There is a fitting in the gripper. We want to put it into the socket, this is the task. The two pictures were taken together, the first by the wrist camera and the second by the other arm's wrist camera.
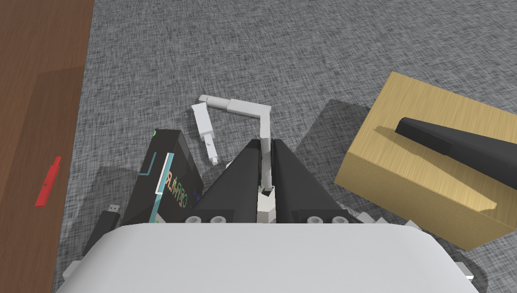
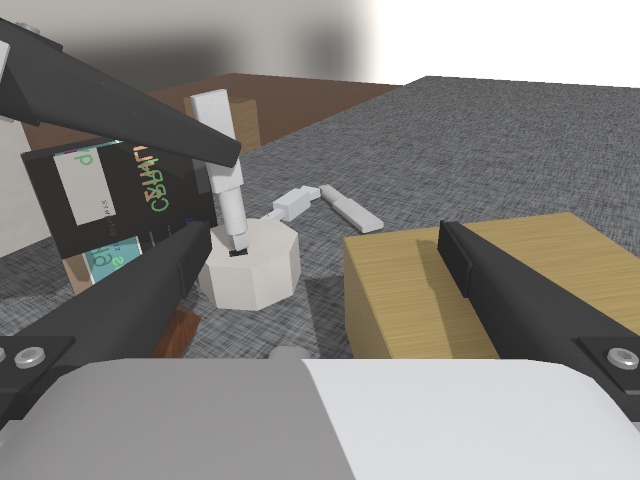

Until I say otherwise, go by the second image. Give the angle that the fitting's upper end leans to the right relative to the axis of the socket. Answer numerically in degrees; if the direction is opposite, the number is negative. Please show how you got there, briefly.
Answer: Tip at (240, 247)
50 mm back along its center line: (222, 159)
If it were straight, that would be at (227, 158)
The difference has a component of 5.1 px to the left
At about 2.09 px/mm, that's 5.1 / 2.09 = 2.4 mm
Its upper end leans asin(2.4 / 50) = 3° that way, so its tip points to the right
Answer: -3

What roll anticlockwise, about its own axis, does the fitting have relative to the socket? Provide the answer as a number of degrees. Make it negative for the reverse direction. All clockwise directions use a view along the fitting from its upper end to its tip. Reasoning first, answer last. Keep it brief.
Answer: Across its tip, its midline runs from (235, 249) to (246, 244)
Matched to the socket, that would run from (234, 248) to (247, 246)
So it's rolled about 27° anticlockwise
Answer: 27

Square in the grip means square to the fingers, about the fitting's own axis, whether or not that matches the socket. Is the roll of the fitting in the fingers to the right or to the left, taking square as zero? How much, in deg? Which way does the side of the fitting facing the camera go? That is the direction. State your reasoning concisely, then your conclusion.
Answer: Across its tip, its midline runs from (235, 249) to (246, 244)
Square in the fingers, that would run from (235, 249) to (246, 244)
So it's rolled about 0°
Answer: 0°

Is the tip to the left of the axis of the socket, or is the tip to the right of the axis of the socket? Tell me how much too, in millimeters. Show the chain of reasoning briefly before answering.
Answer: Tip at (240, 247), socket at (238, 252)
Gap along the axis ≈ 3.1 mm
Pushed straight in, it lands at (241, 252)
Its miss has a component of 3.3 px to the right
Scale that way ≈ 1.86 px/mm
Offset = 3.3 / 1.86 = 1.8 mm
Answer: 1.8 mm right
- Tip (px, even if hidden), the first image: (268, 186)
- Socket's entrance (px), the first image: (267, 190)
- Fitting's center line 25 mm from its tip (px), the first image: (267, 172)
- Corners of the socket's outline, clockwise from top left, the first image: (266, 183), (273, 187), (268, 196), (261, 193)
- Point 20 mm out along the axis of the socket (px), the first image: (267, 178)
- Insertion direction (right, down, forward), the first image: [0.01, 0.56, 0.83]
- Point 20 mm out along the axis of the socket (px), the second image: (233, 219)
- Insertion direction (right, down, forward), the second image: [0.05, 0.87, 0.49]
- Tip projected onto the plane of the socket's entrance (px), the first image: (268, 188)

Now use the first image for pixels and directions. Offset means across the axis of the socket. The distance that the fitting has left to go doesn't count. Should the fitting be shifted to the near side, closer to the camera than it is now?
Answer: Yes

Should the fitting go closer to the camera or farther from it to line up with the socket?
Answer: Closer
